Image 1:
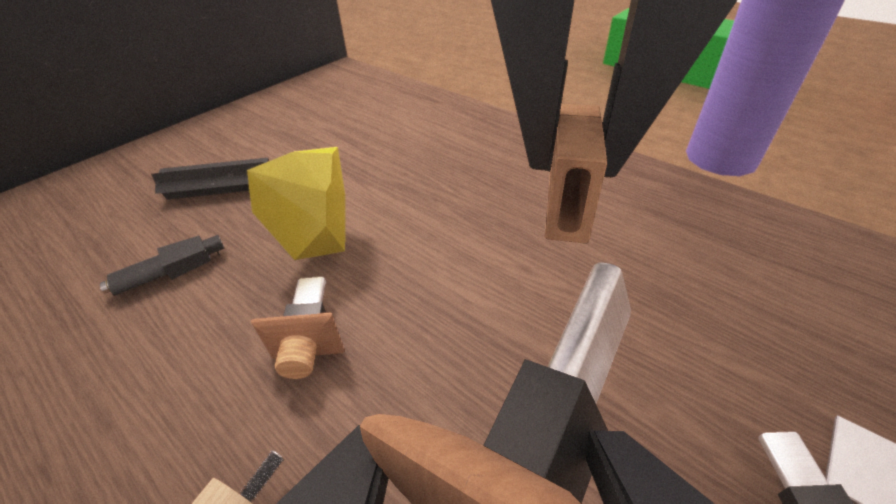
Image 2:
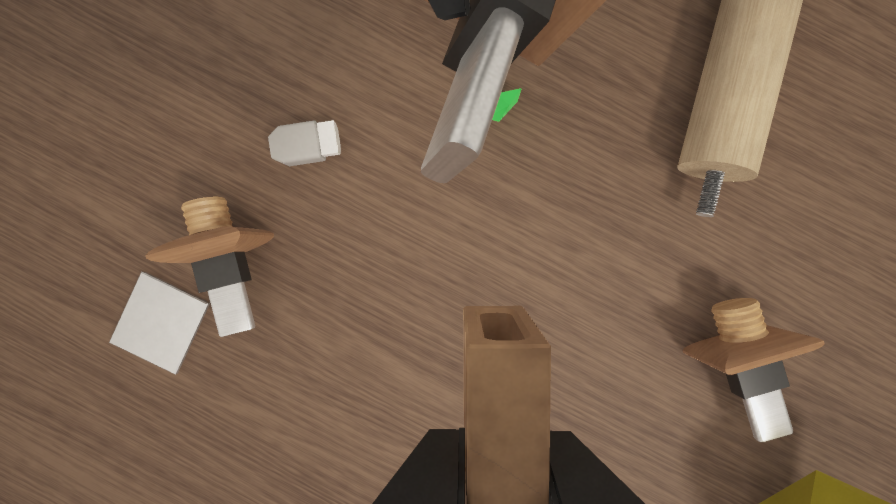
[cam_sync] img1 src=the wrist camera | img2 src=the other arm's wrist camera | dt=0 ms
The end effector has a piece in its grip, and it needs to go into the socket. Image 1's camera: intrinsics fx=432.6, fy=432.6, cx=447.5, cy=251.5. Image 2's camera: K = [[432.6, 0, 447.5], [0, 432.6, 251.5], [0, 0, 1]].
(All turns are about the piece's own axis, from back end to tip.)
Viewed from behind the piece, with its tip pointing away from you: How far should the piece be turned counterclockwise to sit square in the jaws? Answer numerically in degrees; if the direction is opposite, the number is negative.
-27

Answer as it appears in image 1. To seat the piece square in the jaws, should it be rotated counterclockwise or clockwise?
Clockwise

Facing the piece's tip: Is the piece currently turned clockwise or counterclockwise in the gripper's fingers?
Clockwise

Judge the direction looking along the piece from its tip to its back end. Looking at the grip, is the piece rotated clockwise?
Yes
